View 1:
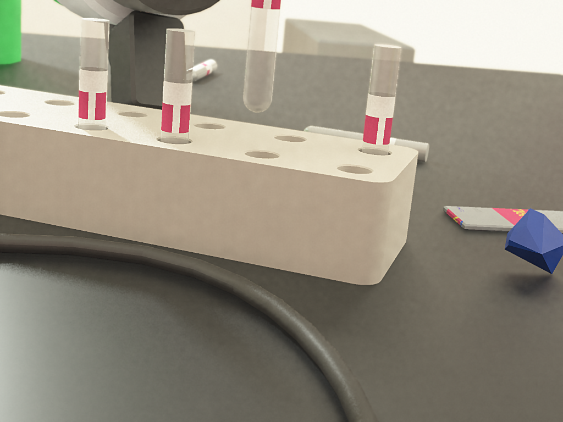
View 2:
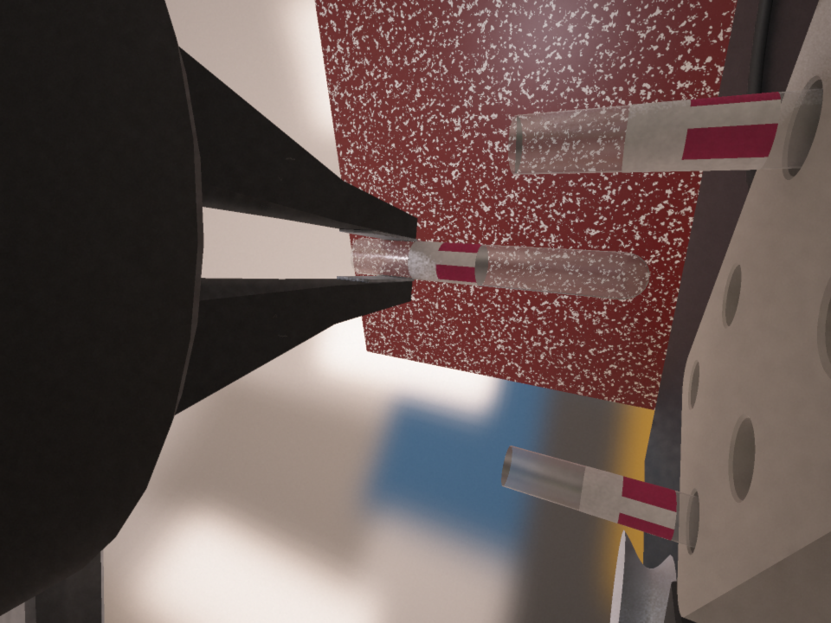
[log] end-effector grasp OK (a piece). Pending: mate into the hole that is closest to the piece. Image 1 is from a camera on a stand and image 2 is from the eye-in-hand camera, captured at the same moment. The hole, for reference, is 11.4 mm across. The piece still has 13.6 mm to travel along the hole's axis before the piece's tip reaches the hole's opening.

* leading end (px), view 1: (256, 111)
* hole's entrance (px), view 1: (261, 154)
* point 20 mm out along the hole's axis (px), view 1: (267, 93)
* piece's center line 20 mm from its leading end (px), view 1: (261, 50)
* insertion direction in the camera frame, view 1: [-0.09, 0.96, 0.28]
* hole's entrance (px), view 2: (731, 295)
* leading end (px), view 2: (649, 278)
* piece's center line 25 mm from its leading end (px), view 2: (518, 268)
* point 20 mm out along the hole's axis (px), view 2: (611, 284)
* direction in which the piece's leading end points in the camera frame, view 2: [0.89, 0.12, -0.45]
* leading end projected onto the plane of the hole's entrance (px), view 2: (736, 285)
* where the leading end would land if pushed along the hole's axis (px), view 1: (252, 152)

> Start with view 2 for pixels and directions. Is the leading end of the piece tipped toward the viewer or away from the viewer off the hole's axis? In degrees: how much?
0°

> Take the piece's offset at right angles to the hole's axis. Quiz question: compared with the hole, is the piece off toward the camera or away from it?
Toward it
